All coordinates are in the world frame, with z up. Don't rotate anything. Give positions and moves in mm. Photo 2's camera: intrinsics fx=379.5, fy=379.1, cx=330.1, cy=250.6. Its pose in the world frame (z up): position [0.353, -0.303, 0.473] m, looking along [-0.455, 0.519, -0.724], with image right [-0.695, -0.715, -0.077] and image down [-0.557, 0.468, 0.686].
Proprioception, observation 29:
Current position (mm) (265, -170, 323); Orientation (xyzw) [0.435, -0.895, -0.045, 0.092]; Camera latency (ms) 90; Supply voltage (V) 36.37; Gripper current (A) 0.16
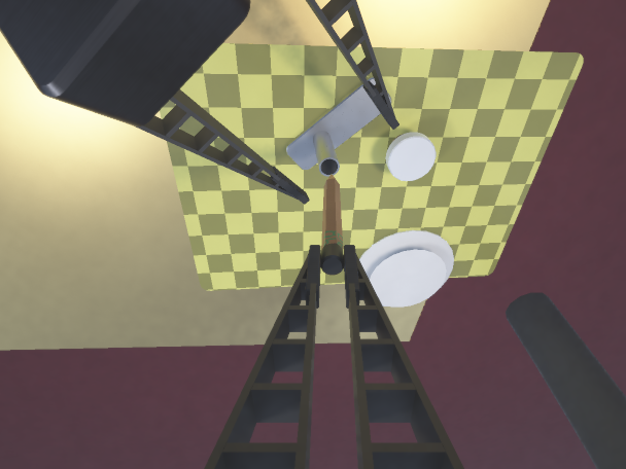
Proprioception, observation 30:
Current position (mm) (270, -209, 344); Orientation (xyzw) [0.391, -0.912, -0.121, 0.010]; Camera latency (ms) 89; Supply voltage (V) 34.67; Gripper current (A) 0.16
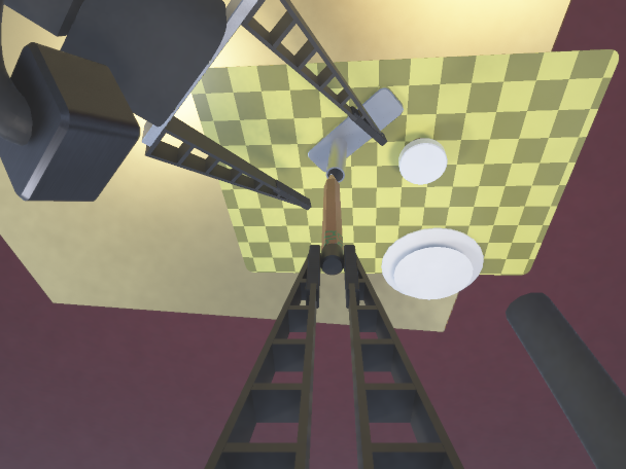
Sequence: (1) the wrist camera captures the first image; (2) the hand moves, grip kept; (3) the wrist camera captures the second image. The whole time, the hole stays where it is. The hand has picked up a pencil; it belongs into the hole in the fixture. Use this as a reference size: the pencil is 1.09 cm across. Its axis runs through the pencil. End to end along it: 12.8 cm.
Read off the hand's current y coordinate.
-209
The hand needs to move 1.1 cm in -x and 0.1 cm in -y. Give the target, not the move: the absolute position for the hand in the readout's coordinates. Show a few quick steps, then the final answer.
Now at (270, -209, 344)
Move by (-11, -1, 0)
x: 270 - 11 = 259
y: -209 - 1 = -210
z: 344 + 0 = 344
So: (259, -210, 344)
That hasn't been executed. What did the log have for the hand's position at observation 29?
(265, -170, 323)
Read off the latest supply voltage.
34.67 V
